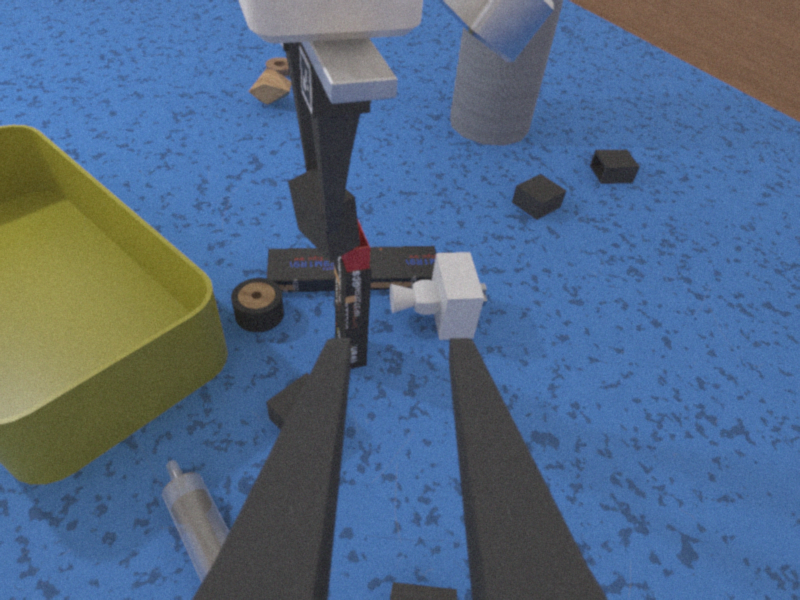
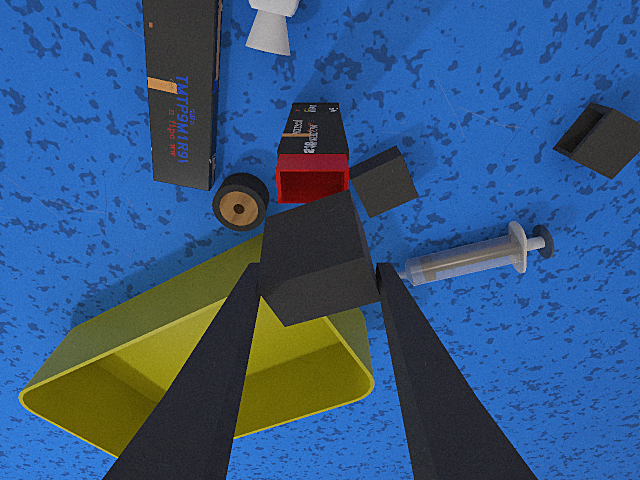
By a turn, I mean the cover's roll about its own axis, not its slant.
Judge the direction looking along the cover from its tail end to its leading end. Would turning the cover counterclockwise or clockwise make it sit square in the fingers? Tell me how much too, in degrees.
clockwise, 20.4°
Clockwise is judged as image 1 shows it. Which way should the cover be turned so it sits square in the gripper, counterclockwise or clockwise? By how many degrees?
clockwise, 20.4°
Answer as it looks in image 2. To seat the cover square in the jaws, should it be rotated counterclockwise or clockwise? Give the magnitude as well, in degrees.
clockwise, 20.4°
